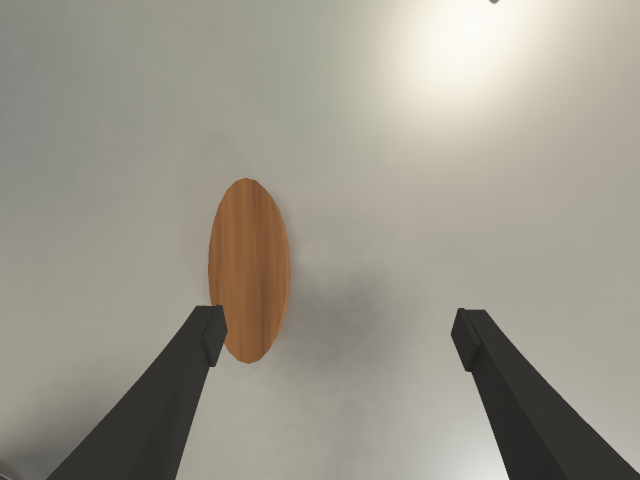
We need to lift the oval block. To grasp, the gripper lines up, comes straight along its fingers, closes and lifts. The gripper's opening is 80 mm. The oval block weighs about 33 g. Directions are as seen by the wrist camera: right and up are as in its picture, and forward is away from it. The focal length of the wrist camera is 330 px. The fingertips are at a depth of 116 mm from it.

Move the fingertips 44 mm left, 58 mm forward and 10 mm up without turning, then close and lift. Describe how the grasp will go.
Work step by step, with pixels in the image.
Open fingertips: (173, 273) and (324, 274)
Their height above the table: 14 mm
Way in: clear.
The fingers overlap it by 9 mm from their tips.
Width at the pads: 40 mm
Once gripped, the pads press on it head-on.
Weight: about 33 g
Center of mass: (251, 268)
The pads can hold that.
Answer: It's held firmly, and lifts cleanly.

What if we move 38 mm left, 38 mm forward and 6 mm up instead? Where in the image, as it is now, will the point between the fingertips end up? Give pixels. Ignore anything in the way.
(252, 287)

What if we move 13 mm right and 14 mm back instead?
(383, 330)

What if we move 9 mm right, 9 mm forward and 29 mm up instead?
(361, 236)

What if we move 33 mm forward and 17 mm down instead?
(334, 338)
